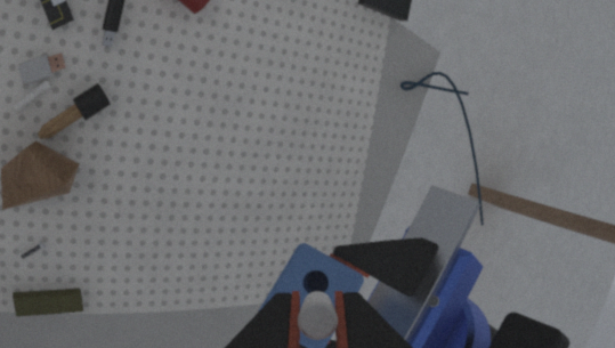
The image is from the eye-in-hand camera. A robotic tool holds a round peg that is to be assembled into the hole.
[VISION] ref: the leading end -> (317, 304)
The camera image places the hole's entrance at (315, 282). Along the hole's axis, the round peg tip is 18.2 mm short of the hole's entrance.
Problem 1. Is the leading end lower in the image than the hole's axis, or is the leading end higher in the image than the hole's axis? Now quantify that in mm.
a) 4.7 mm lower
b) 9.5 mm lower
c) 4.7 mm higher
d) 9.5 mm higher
a
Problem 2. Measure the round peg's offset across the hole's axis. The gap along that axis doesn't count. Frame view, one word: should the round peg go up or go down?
up
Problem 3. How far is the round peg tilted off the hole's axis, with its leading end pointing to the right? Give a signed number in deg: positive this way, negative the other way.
-3
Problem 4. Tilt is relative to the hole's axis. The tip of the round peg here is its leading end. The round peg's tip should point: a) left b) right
b
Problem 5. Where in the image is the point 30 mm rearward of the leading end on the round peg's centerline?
(317, 318)
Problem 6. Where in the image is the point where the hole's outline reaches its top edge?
(315, 270)
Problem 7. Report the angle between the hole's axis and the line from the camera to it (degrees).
4 degrees
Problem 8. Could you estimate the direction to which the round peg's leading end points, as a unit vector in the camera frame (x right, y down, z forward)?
[-0.02, 0.36, 0.93]
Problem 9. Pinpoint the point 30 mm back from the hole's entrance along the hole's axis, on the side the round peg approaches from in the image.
(308, 287)
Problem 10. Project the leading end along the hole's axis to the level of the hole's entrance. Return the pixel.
(320, 299)
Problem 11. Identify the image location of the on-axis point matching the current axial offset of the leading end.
(311, 285)
